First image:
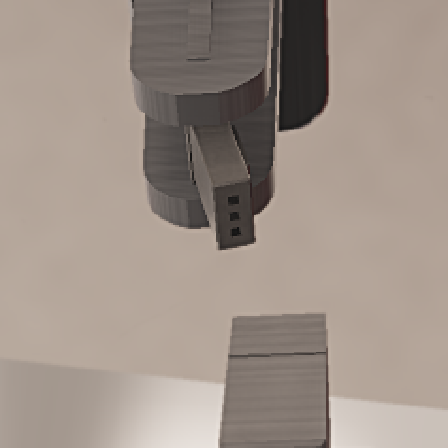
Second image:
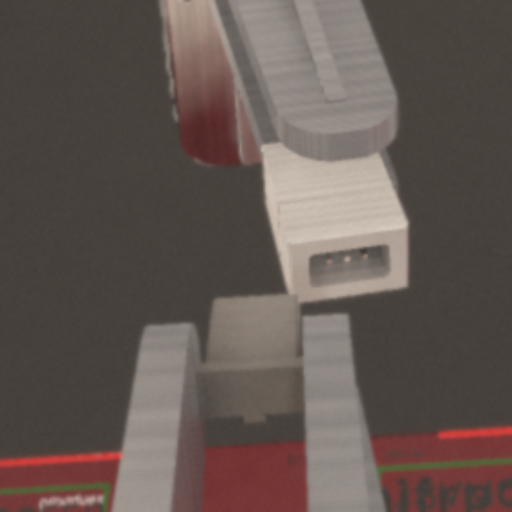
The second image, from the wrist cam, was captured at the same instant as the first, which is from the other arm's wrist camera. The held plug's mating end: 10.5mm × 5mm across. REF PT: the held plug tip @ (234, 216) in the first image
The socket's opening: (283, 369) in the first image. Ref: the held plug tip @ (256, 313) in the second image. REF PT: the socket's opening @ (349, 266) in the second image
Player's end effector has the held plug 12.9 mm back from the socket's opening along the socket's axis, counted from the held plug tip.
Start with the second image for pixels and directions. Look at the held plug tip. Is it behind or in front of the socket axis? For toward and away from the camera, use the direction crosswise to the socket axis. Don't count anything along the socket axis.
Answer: In front
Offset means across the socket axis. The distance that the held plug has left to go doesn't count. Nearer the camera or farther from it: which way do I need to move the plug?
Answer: Farther from it.
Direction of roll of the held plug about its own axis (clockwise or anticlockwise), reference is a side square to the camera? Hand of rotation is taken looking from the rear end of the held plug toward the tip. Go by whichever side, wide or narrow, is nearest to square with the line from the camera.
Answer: Anticlockwise
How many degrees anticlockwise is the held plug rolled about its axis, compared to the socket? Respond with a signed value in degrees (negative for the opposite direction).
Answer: 0
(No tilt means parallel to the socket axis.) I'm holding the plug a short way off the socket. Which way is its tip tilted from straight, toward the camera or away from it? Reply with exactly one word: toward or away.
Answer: away
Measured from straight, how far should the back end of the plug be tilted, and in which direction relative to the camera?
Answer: 16°, away from the camera
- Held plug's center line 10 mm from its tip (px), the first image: (218, 171)
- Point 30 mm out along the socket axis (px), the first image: (288, 244)
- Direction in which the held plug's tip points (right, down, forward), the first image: [0.28, 0.54, -0.79]
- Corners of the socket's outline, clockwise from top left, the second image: (308, 255), (389, 243), (390, 276), (310, 288)
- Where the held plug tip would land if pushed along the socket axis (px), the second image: (243, 248)
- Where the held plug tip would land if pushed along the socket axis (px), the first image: (228, 270)
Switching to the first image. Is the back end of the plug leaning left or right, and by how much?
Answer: Left, 16°
